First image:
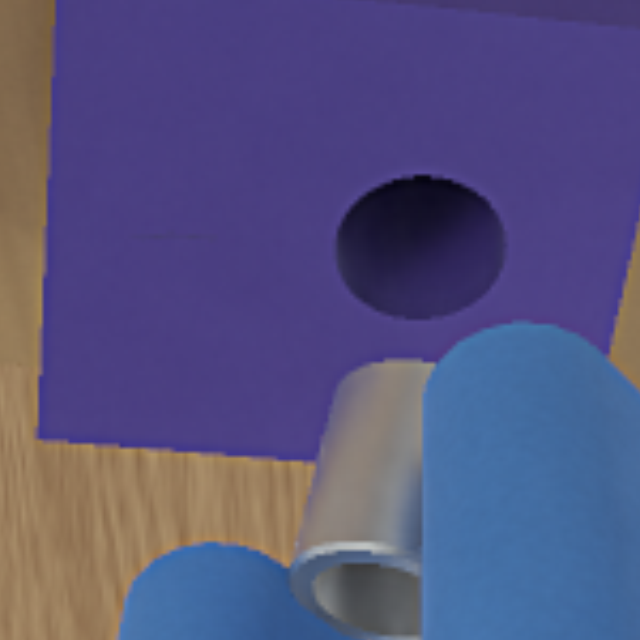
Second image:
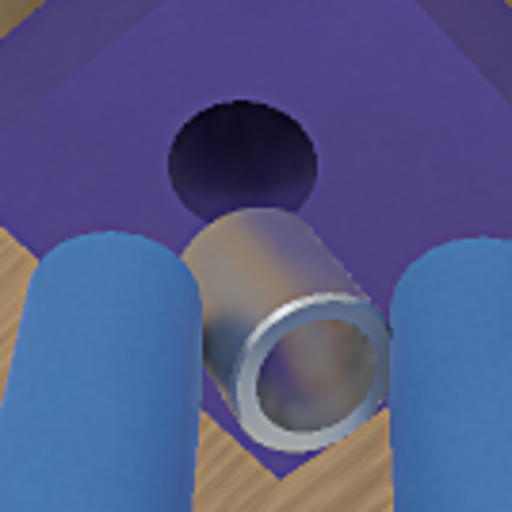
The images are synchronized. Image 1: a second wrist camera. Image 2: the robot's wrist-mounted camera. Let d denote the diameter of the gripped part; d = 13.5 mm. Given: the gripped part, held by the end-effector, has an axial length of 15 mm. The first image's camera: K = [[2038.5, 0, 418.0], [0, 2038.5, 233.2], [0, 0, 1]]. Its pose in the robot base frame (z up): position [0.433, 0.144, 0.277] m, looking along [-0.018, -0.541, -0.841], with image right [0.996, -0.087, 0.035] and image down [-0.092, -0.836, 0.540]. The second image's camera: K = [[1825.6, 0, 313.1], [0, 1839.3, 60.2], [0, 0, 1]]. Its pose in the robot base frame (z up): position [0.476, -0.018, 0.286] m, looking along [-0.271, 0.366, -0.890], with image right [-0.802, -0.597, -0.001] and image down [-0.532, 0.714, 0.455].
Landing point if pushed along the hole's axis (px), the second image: [256, 159]
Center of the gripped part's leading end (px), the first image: [425, 416]
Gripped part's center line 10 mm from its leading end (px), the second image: [291, 341]
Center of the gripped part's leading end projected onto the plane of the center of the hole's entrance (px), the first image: [415, 264]
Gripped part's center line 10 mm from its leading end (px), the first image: [398, 534]

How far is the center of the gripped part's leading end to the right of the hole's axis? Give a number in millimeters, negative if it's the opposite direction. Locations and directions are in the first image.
-0.5
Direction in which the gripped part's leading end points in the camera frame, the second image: [-0.36, -0.36, 0.86]
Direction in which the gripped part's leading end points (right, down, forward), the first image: [0.19, -0.76, 0.63]
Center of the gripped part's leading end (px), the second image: [249, 282]
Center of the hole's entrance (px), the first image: [420, 249]
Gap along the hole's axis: 19.9 mm

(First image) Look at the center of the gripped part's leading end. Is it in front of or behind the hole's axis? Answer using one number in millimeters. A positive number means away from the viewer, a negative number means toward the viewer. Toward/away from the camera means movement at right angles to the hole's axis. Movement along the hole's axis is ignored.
1.4

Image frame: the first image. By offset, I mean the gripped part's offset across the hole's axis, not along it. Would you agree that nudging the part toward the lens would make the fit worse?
No
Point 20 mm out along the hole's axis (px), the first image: [430, 401]
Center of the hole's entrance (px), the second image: [242, 166]

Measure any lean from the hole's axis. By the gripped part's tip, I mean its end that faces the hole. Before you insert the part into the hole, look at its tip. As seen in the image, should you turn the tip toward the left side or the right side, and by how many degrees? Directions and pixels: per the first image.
The left side, 14 degrees

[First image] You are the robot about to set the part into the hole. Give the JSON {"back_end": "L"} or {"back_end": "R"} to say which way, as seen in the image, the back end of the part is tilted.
{"back_end": "L"}

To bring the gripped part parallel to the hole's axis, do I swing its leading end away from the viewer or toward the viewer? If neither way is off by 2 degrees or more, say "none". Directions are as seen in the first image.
Away

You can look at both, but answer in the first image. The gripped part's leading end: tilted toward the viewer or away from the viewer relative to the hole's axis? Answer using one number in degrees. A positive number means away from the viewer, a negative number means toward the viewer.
-17
